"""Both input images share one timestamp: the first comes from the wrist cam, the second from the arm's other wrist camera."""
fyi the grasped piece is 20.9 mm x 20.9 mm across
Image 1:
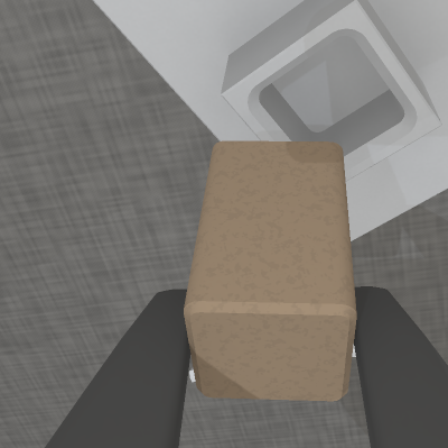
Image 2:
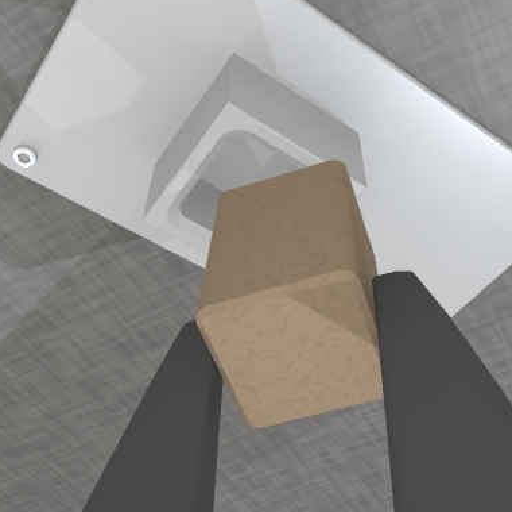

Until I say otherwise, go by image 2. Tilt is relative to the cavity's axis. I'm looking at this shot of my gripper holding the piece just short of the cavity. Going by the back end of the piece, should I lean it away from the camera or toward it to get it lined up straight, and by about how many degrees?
Away from the camera, 8°
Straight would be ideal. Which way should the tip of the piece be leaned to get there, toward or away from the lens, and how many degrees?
Toward the lens, 8°
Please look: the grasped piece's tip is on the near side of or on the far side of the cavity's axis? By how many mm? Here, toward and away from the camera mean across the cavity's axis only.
near side, 8 mm
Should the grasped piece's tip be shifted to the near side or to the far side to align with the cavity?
far side
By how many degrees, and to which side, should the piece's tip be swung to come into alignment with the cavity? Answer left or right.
2 degrees, left
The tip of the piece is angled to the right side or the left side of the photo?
It is angled to the right side.
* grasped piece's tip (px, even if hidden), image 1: (278, 187)
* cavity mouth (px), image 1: (332, 110)
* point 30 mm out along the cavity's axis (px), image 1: (345, 202)
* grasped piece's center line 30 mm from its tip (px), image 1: (271, 338)
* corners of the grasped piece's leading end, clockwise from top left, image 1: (218, 141), (337, 142), (331, 228), (225, 226)
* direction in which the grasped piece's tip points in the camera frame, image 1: [0.04, -0.64, 0.77]
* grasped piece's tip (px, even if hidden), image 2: (298, 229)
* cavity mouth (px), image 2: (253, 206)
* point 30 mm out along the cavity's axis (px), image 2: (248, 316)
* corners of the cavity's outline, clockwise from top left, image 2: (236, 135), (334, 194), (268, 268), (173, 217)
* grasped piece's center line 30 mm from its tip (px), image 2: (298, 342)
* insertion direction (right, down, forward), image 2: [-0.02, -0.64, 0.77]
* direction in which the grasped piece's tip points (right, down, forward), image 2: [0.00, -0.53, 0.85]
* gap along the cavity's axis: 18 mm
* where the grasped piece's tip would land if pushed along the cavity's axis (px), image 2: (296, 168)
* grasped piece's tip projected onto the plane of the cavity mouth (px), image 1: (279, 135)
